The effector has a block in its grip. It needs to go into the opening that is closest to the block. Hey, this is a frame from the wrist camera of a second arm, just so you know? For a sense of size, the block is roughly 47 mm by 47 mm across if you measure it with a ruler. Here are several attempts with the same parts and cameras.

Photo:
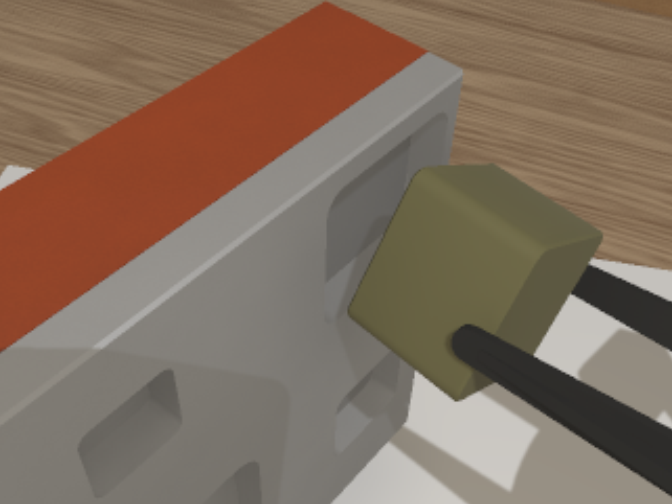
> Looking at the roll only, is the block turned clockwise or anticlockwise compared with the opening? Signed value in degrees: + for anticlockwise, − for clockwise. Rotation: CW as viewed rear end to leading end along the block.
-30
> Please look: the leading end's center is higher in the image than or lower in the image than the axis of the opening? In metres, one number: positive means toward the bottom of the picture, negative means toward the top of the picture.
-0.0012

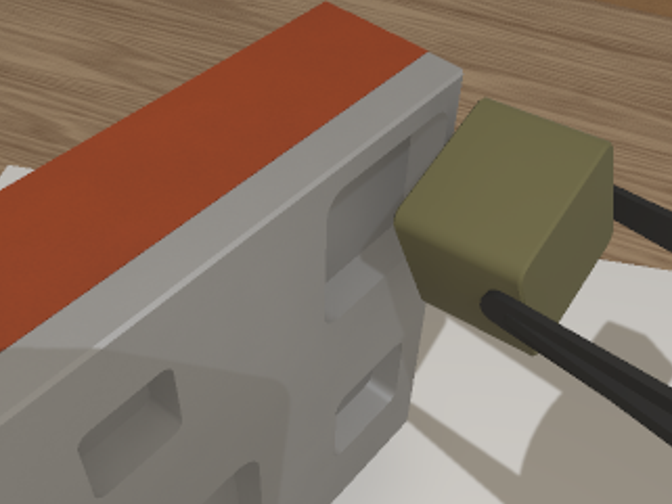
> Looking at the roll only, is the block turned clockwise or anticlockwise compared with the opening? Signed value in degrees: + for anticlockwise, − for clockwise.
18
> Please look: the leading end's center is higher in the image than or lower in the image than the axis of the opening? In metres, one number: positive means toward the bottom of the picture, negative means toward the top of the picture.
-0.0136

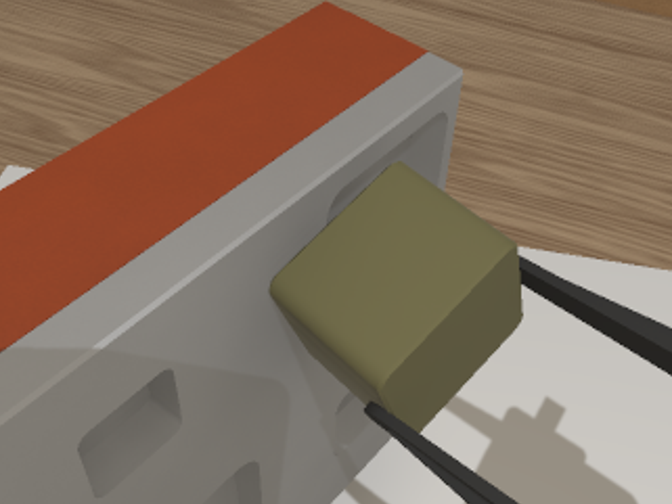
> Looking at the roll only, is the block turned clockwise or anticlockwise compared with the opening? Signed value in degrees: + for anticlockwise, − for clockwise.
20
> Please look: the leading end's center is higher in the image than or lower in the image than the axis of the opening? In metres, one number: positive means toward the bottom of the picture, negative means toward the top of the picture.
0.0145

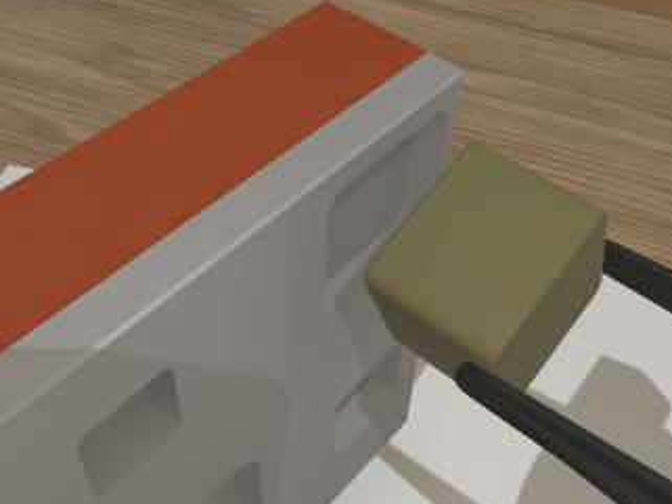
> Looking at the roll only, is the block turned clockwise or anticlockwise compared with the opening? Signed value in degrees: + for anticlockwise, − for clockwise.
23
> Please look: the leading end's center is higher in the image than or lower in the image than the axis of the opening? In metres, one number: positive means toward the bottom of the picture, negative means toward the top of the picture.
-0.0007

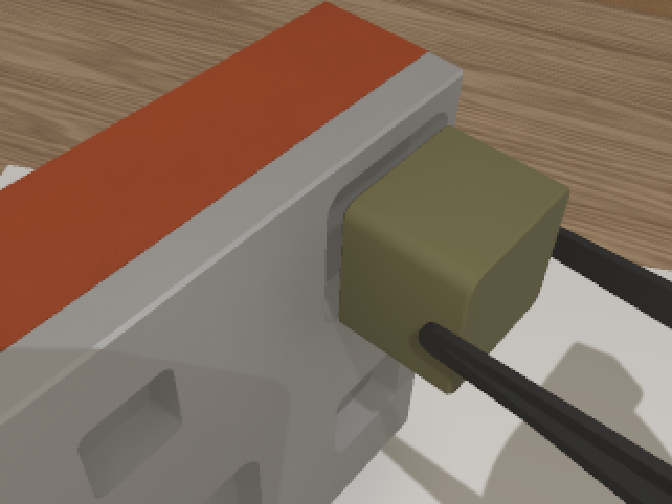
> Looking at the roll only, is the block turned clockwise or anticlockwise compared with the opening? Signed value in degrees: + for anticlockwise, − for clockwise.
0
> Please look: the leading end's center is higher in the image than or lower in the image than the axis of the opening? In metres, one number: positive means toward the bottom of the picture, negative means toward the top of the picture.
0.0000

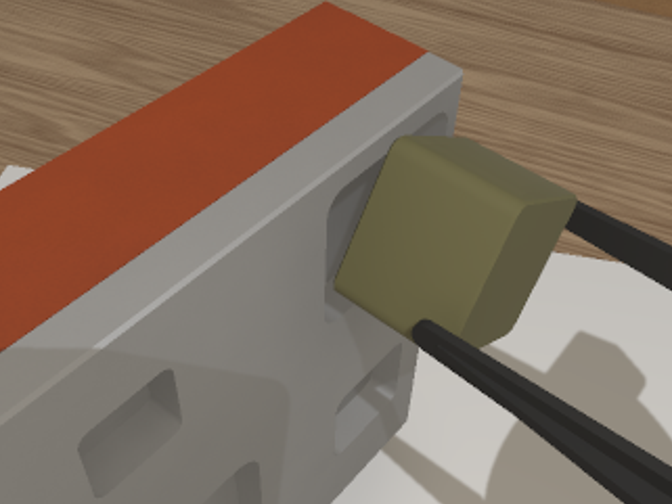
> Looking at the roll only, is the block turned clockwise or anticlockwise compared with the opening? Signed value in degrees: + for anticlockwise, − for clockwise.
-32
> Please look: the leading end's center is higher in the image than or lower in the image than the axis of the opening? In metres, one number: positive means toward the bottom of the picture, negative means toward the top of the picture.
-0.0046
